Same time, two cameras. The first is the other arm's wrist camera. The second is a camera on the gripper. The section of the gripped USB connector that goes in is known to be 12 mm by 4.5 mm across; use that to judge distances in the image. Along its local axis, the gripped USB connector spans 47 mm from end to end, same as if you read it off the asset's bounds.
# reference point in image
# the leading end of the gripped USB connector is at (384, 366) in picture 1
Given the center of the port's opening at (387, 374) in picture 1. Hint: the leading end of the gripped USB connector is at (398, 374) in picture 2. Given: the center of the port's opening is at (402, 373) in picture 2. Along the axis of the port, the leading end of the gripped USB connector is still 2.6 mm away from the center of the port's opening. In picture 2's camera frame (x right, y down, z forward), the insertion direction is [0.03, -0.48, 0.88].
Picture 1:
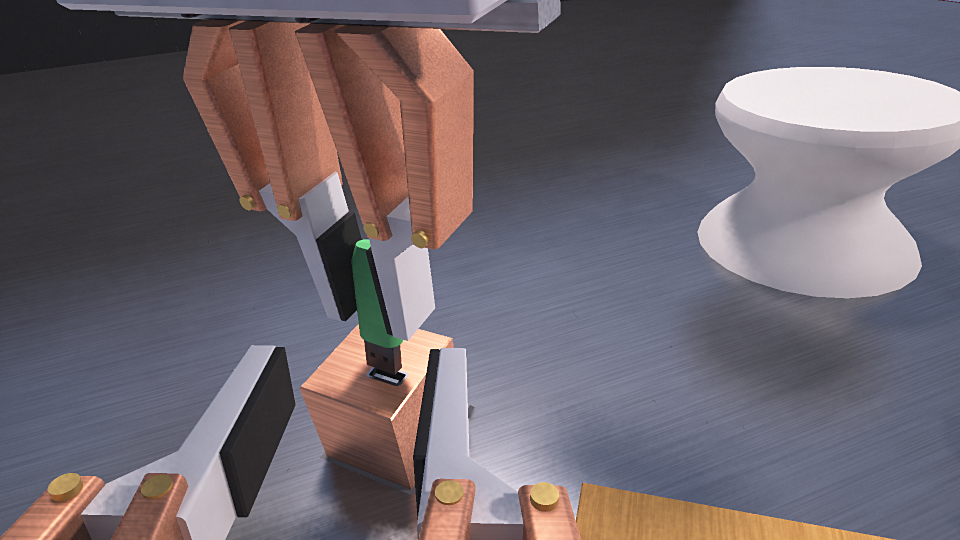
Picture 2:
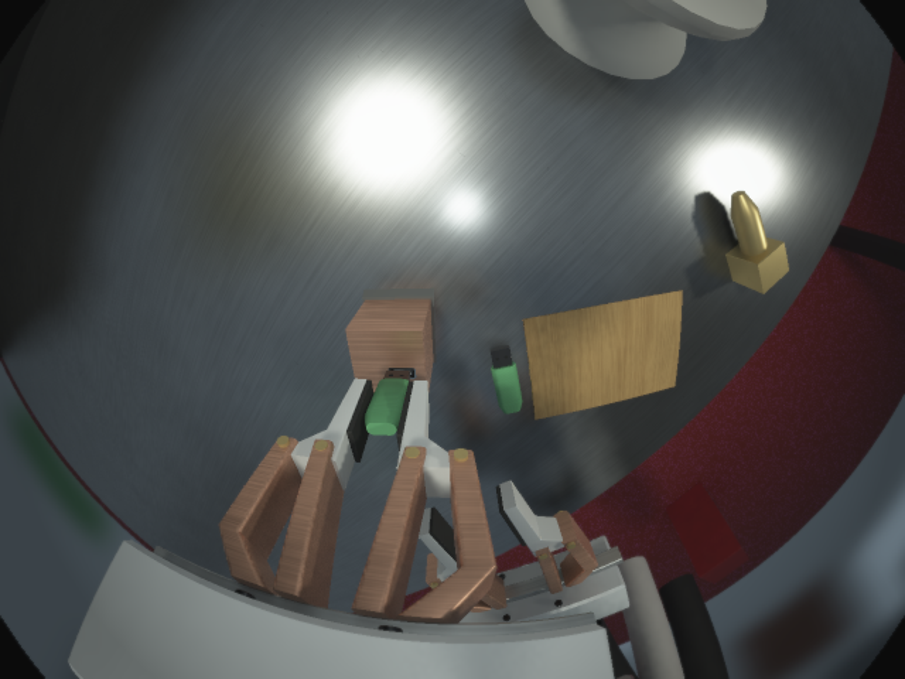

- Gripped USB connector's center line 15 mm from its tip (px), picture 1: (380, 331)
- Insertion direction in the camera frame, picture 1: [0.11, 0.80, 0.60]
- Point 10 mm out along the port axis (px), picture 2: (398, 384)
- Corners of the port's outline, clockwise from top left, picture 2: (389, 368), (413, 369), (414, 377), (390, 377)
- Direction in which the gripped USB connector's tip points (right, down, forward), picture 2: [-0.01, -0.34, 0.94]
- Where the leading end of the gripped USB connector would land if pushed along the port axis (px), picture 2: (399, 371)
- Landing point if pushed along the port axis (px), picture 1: (385, 371)

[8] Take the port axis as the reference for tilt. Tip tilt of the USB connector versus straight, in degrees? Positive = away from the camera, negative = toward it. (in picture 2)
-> +9°

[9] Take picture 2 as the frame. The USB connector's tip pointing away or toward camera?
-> away

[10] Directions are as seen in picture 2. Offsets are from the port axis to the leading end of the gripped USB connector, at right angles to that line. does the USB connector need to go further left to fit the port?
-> no

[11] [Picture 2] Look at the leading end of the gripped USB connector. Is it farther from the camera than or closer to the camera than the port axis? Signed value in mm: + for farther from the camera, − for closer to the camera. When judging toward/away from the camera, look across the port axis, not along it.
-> -0.5

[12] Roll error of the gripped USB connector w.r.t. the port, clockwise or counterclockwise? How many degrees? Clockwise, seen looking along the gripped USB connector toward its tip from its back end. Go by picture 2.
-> 1 degree clockwise

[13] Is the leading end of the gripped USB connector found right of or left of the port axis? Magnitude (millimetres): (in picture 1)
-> 0.2 mm left

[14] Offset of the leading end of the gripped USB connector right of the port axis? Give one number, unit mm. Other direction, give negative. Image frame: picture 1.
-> -0.2
